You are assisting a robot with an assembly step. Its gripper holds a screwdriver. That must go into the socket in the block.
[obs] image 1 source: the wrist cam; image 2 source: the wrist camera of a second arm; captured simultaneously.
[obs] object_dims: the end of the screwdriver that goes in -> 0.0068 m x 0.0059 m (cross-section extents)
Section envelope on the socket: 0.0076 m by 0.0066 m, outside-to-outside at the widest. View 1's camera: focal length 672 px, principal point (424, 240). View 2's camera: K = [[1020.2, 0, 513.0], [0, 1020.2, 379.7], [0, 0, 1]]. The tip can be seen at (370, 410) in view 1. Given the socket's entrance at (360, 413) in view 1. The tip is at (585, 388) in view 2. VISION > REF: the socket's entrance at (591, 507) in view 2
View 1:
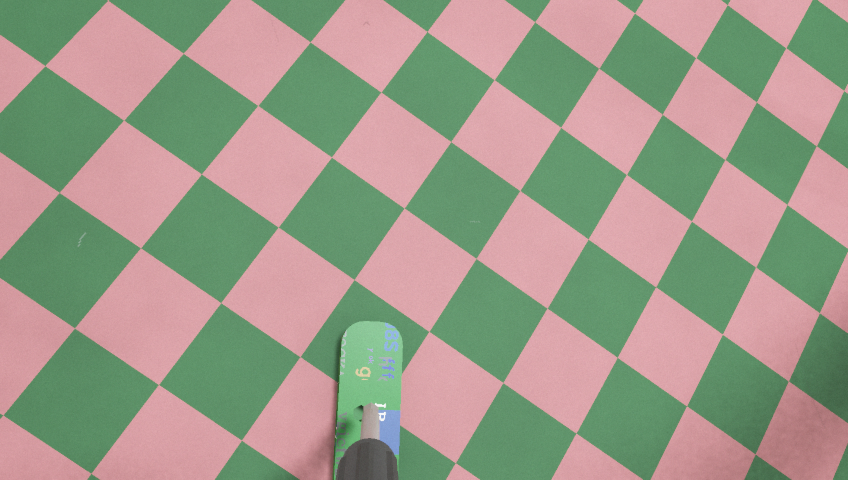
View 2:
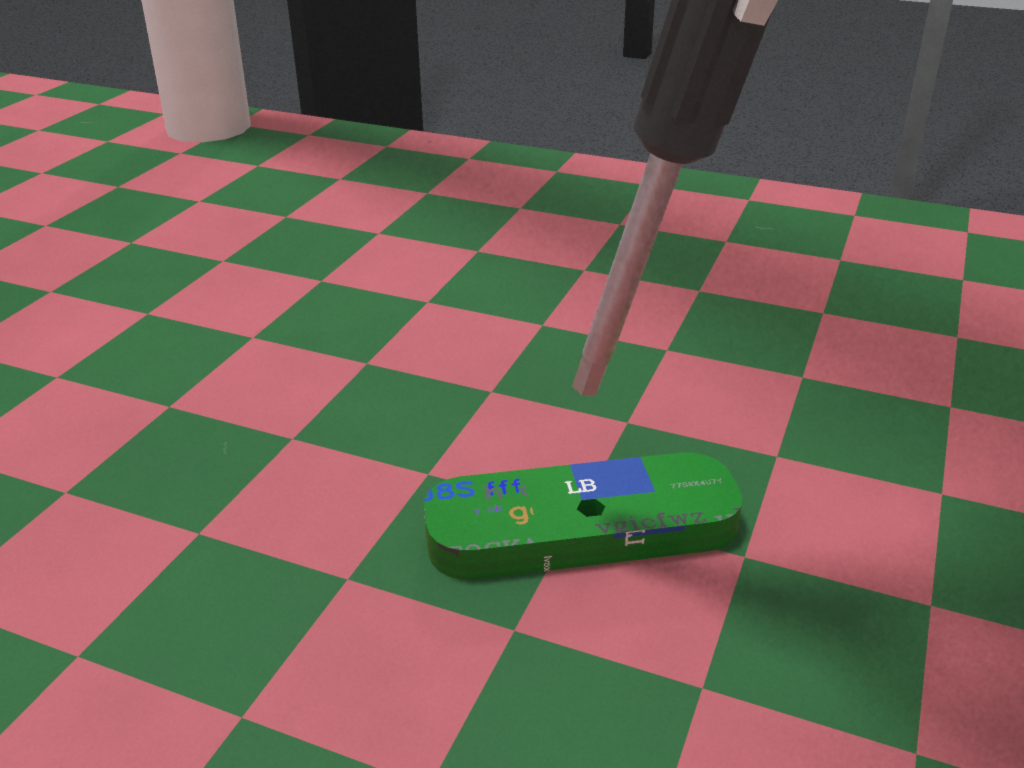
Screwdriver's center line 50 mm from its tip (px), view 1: (369, 449)
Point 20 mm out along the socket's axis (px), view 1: (365, 415)
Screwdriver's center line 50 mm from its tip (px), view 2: (650, 204)
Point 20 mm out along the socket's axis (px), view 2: (593, 445)
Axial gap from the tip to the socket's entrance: 0.0370 m
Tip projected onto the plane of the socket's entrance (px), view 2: (580, 508)
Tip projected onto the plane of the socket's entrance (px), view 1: (361, 407)
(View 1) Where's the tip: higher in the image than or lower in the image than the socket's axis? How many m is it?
Higher, 0.0027 m
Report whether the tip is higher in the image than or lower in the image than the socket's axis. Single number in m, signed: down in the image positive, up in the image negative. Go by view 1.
-0.0027
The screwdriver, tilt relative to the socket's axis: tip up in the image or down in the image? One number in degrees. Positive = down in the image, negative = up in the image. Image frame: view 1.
-12
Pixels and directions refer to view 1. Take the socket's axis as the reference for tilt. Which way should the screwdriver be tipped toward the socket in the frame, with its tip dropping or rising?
dropping
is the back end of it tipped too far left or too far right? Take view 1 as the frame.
left
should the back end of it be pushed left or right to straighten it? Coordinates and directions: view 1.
right
